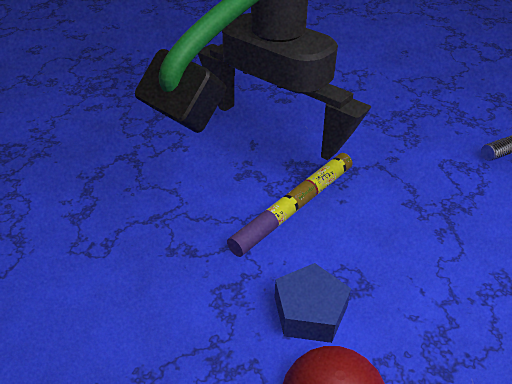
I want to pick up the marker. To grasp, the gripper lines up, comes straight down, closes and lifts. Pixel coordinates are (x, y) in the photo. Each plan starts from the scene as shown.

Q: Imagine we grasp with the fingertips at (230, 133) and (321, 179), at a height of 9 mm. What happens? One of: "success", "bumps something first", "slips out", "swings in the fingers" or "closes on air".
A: bumps something first

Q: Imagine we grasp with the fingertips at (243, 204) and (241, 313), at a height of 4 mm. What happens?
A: It slips out as the fingers close.

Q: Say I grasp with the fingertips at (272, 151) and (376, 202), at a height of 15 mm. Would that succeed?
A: No

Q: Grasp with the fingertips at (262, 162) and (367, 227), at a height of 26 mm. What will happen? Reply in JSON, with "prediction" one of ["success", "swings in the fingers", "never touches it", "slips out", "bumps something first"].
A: {"prediction": "never touches it"}

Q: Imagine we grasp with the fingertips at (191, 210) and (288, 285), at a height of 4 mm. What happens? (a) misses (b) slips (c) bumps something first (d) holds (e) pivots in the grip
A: c
